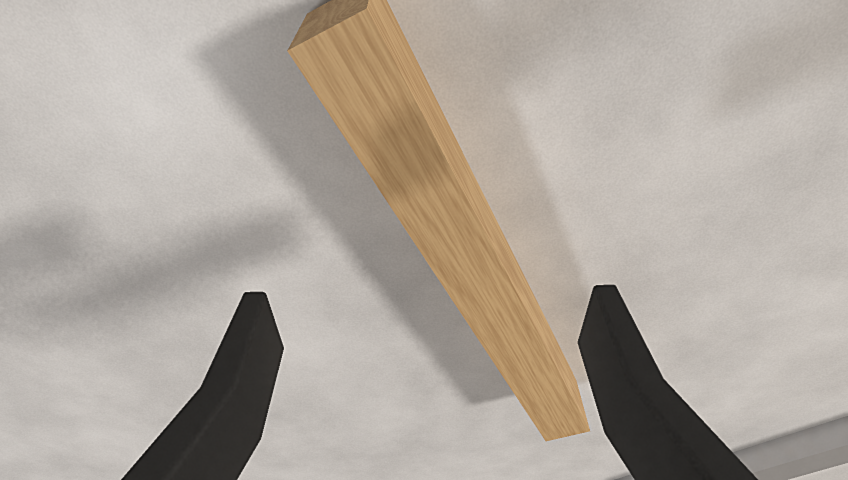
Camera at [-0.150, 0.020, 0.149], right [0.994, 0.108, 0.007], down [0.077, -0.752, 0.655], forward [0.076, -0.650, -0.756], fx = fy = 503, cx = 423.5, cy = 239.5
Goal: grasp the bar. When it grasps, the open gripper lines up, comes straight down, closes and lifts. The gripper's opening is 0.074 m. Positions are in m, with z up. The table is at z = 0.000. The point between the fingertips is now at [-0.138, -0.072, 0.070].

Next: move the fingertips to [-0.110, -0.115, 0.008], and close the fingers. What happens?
It's held firmly, and lifts cleanly.

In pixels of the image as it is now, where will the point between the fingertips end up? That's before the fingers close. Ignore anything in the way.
[487, 272]

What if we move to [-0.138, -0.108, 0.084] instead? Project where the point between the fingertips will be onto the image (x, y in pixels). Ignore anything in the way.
[414, 447]

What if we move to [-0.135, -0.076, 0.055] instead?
[441, 283]

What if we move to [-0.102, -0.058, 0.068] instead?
[594, 283]
